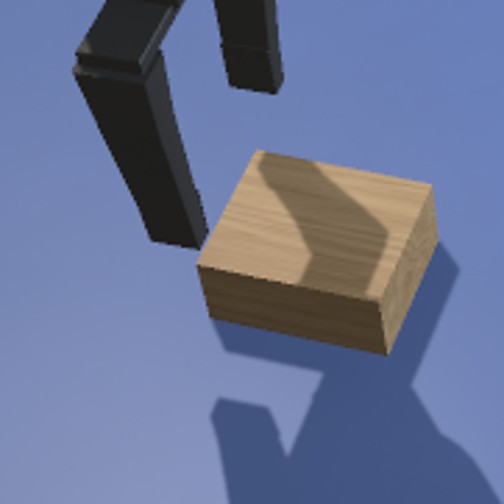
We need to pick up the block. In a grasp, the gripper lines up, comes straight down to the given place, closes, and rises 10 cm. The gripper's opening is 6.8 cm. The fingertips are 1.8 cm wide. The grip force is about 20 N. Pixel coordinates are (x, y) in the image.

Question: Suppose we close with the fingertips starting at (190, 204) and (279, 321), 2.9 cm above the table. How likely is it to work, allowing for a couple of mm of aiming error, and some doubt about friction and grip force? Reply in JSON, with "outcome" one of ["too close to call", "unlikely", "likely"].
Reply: {"outcome": "unlikely"}
